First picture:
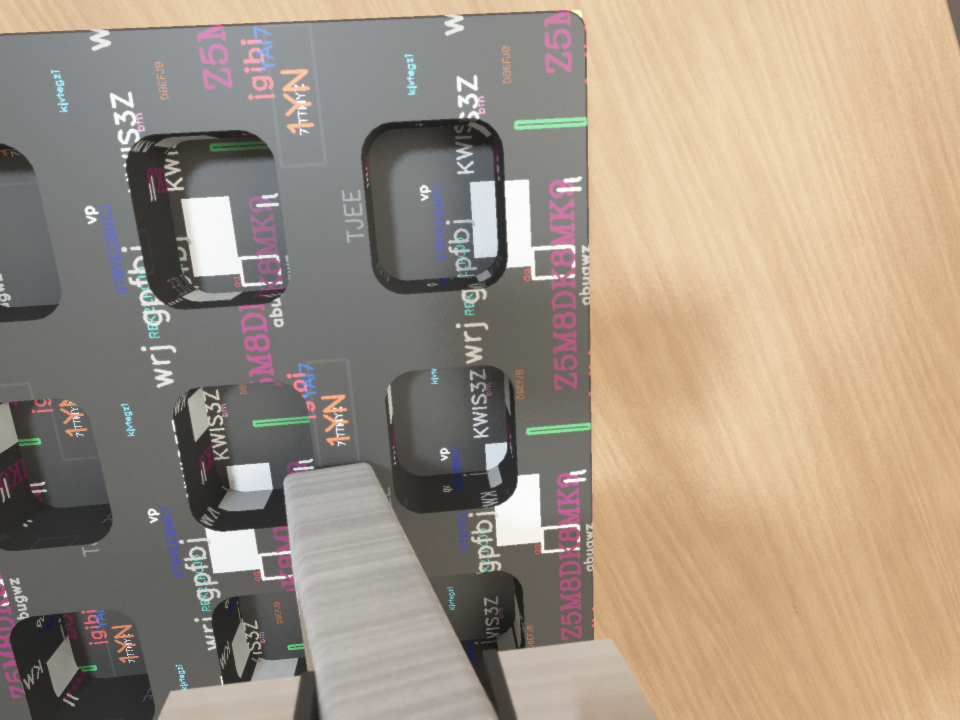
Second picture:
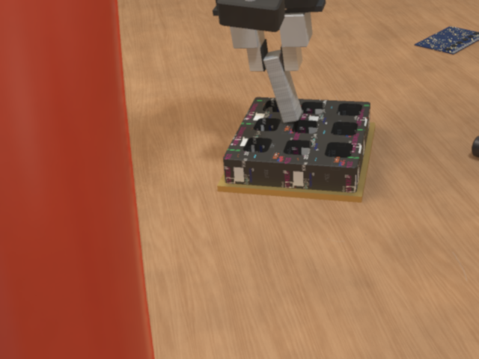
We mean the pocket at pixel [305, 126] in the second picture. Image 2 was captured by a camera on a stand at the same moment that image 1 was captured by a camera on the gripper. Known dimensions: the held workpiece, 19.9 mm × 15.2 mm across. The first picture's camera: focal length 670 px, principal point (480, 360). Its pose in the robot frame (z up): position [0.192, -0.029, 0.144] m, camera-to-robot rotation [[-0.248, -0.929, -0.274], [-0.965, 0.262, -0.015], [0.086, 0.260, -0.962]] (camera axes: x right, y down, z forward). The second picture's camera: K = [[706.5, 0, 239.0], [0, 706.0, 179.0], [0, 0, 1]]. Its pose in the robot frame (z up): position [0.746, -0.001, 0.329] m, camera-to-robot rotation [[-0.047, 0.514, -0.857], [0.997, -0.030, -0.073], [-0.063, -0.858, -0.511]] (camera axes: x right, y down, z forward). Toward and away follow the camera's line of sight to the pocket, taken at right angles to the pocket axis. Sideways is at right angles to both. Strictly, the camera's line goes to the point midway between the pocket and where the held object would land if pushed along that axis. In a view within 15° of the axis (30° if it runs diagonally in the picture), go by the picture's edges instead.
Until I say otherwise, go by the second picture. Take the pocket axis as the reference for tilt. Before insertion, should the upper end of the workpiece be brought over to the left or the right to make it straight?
right
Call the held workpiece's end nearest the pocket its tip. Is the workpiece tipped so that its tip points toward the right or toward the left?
Its tip points toward the right.
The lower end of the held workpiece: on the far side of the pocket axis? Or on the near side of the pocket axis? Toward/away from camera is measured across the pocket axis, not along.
Far side
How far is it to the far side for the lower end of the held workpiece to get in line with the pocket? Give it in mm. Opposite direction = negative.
-14
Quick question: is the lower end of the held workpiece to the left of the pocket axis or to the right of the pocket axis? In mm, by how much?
Left, 12 mm
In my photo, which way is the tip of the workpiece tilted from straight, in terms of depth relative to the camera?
Toward the camera
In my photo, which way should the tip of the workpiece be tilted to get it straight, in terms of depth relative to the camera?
Away from the camera
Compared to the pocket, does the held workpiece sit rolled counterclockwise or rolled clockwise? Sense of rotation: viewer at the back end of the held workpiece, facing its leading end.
Clockwise
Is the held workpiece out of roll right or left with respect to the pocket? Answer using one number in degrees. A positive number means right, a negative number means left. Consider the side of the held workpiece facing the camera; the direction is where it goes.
-2
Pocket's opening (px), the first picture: (248, 458)
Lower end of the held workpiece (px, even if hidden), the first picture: (332, 518)
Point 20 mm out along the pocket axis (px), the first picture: (214, 513)
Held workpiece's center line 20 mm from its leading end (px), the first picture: (349, 576)
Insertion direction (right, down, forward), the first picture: [-0.09, -0.26, 0.96]
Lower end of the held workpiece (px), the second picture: (292, 117)
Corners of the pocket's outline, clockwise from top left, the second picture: (295, 119), (319, 120), (315, 133), (290, 132)
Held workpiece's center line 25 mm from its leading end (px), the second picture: (285, 93)
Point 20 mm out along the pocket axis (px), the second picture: (305, 106)
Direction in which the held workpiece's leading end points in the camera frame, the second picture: [0.31, 0.84, 0.44]
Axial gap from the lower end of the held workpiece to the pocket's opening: 3 mm
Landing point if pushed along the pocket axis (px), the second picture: (292, 120)
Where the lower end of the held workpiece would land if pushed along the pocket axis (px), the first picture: (334, 510)
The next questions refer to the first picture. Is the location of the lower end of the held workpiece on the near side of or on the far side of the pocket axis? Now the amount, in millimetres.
Far side, 4 mm
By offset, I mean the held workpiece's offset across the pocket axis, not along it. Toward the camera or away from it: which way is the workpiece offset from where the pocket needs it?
Away
